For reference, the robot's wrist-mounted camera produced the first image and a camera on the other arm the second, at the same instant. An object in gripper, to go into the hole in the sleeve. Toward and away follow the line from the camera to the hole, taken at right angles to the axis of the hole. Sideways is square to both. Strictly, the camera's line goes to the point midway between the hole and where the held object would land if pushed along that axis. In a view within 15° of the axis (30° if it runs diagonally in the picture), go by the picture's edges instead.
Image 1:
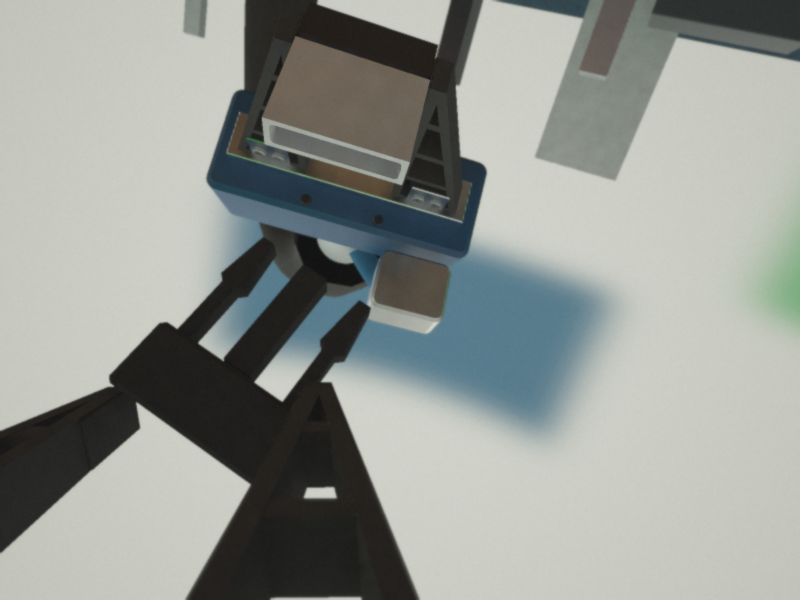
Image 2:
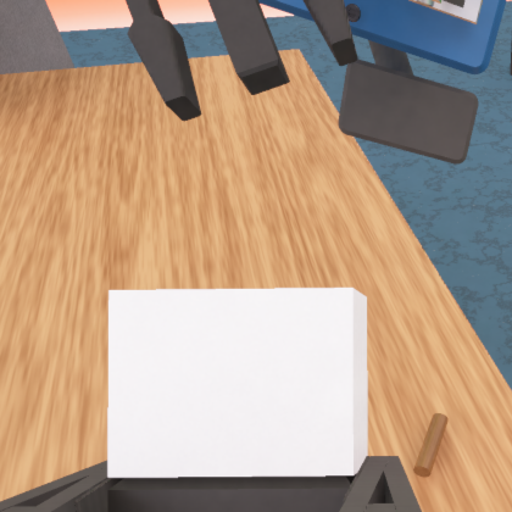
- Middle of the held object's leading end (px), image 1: x=316, y=277
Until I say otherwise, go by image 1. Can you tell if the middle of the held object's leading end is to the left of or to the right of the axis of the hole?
Right
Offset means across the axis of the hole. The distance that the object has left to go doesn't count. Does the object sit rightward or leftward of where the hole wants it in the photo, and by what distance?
Rightward, 4.5 mm
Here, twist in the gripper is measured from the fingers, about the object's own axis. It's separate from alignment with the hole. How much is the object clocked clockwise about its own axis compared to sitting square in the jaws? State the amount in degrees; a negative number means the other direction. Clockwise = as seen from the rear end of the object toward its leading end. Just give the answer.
12
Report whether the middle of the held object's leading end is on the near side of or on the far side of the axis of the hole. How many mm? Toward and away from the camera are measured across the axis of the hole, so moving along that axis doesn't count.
Far side, 1.8 mm
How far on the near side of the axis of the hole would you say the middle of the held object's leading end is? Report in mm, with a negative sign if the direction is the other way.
-1.8
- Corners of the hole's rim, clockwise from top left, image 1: x=268, y=123, x=402, y=164, x=397, y=180, x=270, y=142
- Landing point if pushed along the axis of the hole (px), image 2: x=265, y=291
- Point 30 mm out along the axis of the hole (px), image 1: x=303, y=253
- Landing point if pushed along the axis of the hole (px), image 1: x=351, y=163
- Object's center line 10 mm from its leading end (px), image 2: x=243, y=23
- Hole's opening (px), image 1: x=335, y=153
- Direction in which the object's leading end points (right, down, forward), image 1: [0.53, -0.75, 0.40]
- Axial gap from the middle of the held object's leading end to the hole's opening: 34.0 mm
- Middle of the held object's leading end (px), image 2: x=265, y=80
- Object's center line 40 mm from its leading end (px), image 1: x=197, y=421
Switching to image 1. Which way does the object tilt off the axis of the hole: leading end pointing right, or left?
Right
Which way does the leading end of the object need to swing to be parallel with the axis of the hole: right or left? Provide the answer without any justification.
Left
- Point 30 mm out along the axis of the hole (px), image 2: x=244, y=112
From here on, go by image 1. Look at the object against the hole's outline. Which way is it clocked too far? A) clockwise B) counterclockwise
B
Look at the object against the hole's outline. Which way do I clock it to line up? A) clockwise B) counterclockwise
A
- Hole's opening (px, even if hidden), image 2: x=244, y=293
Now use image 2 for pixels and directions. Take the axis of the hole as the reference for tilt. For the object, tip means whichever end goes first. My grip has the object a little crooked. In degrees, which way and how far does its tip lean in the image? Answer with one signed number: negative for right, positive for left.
-19°
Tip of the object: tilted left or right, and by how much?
Right by 19°
